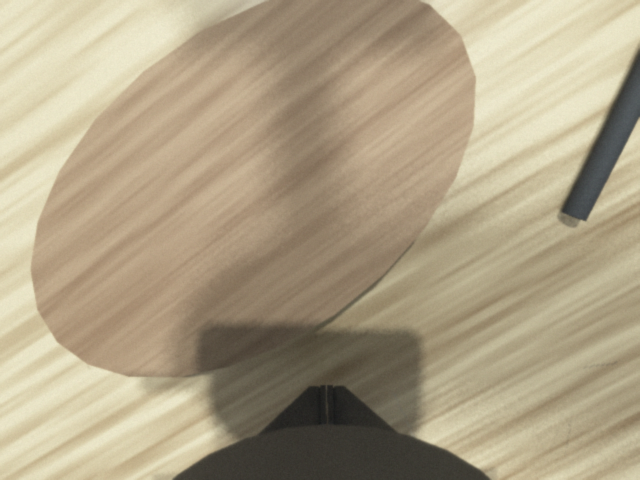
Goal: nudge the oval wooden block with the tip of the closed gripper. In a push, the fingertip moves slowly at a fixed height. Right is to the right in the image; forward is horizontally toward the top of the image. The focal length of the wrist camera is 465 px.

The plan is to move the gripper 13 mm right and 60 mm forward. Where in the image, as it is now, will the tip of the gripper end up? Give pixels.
(379, 179)

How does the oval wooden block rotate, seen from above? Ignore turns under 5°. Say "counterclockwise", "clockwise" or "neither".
counterclockwise
